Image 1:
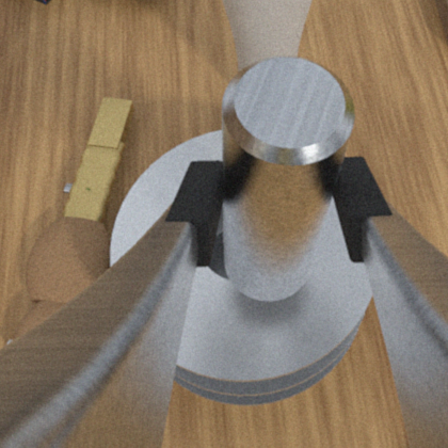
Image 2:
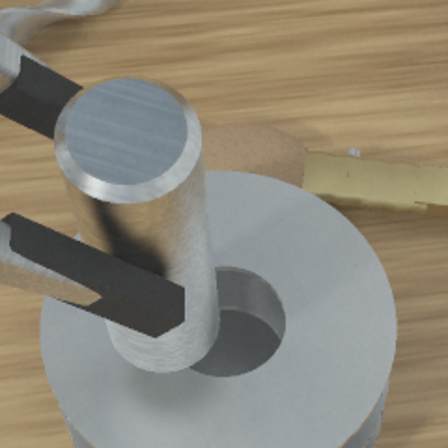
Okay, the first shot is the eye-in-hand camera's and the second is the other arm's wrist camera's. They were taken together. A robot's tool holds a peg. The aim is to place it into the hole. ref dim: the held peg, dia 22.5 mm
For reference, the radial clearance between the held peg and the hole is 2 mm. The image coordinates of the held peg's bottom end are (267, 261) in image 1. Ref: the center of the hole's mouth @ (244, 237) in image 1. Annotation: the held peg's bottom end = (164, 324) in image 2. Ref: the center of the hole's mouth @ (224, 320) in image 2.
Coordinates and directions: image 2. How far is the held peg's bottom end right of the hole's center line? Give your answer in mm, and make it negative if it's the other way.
-12
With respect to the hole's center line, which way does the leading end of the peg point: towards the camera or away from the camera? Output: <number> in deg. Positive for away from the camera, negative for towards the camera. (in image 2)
3.0
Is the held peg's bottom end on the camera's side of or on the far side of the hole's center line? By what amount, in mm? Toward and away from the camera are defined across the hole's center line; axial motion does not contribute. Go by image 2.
camera's side, 5 mm
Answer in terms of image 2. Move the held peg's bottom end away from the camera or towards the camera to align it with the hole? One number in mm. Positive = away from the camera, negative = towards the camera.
5
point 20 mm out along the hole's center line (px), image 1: (242, 205)
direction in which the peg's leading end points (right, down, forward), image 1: [-0.07, 0.53, 0.84]
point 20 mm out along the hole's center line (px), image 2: (220, 274)
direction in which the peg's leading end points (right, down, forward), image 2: [-0.05, 0.30, 0.95]
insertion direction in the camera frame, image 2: [-0.05, 0.35, 0.93]
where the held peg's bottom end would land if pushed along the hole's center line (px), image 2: (168, 348)
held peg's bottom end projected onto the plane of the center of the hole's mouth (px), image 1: (267, 276)
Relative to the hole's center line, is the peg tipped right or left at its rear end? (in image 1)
right
